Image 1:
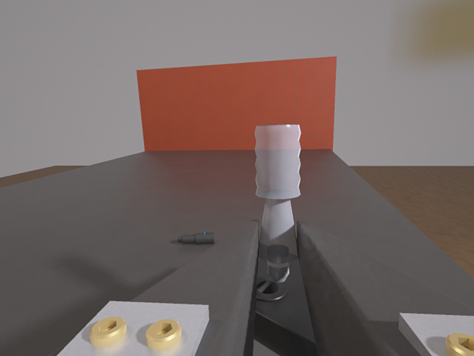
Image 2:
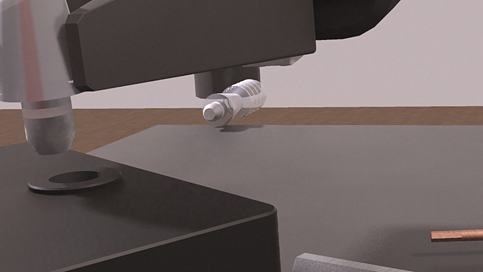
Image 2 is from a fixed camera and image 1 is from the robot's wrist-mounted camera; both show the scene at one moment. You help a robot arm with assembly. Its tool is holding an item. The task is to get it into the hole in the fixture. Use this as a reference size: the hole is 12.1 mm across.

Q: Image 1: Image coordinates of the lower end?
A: [278, 278]
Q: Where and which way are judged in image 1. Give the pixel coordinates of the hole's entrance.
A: [267, 287]
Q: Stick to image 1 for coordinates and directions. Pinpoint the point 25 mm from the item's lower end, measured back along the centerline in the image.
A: [277, 234]
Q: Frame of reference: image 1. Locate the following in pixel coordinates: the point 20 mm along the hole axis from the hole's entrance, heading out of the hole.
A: [267, 253]
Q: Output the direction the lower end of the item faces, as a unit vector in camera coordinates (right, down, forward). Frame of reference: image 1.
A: [0.03, 0.99, 0.15]
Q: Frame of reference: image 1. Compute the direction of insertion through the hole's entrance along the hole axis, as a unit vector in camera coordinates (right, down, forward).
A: [0.03, 0.98, 0.22]
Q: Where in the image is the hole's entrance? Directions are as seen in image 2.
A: [74, 176]
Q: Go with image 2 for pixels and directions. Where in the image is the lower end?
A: [53, 150]
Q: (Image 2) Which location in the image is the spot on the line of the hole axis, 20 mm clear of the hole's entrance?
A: [65, 91]
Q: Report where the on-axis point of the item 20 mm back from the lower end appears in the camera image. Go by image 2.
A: [41, 66]
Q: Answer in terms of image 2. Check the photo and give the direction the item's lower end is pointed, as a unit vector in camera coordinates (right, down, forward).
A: [0.09, 0.97, 0.24]
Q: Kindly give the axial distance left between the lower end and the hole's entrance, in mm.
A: 6.0 mm
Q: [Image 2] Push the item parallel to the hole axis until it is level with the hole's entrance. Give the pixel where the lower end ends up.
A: [56, 175]
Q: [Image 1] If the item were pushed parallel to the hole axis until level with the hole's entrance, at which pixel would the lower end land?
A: [278, 288]
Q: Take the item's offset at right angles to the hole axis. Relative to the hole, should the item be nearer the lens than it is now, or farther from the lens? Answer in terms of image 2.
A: Nearer
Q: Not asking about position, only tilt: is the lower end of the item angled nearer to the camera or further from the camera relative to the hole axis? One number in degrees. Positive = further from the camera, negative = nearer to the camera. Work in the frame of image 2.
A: 3
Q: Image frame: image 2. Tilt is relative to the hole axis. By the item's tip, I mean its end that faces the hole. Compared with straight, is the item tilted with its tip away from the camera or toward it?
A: It's tilted with its tip away from the camera.
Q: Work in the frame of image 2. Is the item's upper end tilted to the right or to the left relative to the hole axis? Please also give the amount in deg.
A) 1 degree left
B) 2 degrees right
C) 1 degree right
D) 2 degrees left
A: D
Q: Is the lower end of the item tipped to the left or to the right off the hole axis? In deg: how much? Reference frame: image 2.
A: Right, 2 degrees
